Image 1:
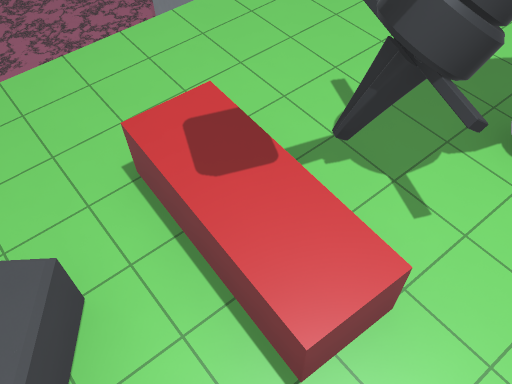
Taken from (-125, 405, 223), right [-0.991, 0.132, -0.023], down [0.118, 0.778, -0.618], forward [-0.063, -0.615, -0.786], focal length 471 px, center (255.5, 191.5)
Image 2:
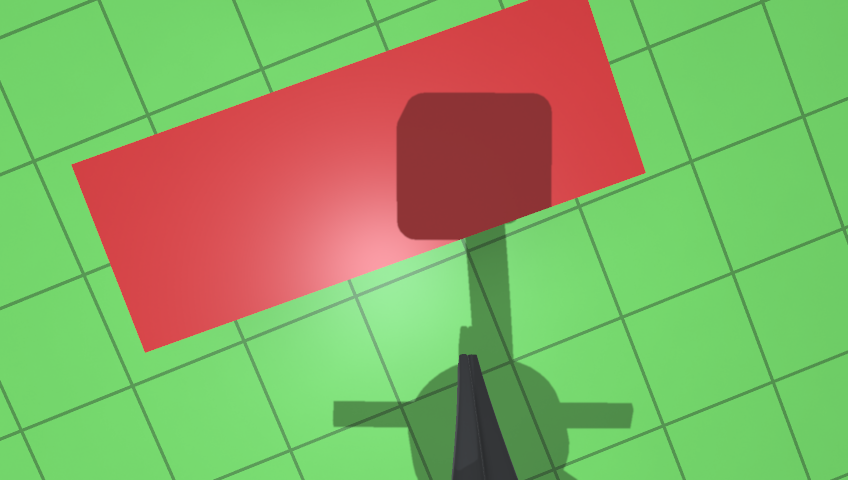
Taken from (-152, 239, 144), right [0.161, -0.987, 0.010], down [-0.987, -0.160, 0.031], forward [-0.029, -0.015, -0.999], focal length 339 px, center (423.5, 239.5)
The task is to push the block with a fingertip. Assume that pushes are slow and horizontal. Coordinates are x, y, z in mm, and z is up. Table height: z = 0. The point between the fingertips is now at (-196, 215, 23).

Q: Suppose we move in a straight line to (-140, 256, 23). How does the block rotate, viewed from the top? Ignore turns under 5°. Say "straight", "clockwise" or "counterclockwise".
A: straight

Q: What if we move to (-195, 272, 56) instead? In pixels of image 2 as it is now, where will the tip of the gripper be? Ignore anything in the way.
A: (268, 373)

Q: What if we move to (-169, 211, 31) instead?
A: (493, 295)

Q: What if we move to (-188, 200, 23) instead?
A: (510, 346)

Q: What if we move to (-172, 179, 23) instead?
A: (574, 312)
